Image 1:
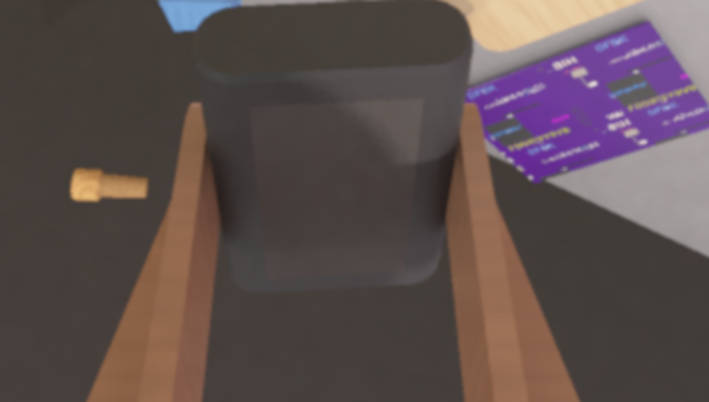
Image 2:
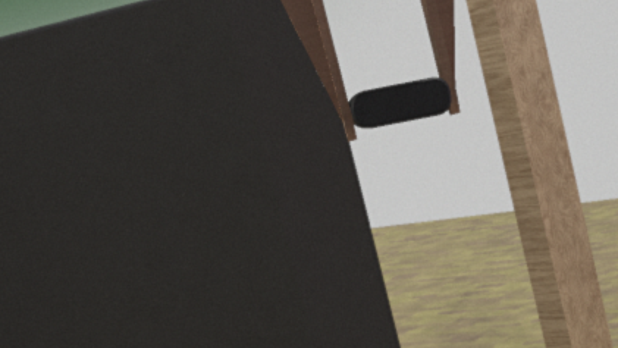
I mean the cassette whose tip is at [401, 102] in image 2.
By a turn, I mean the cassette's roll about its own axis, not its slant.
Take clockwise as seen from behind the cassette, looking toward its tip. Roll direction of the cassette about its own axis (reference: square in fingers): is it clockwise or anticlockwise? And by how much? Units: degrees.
4 degrees anticlockwise

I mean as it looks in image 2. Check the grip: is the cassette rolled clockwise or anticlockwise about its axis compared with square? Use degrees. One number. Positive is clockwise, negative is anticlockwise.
4

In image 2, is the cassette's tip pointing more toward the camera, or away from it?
Toward

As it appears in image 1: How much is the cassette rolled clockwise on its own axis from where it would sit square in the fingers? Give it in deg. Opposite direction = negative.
-4
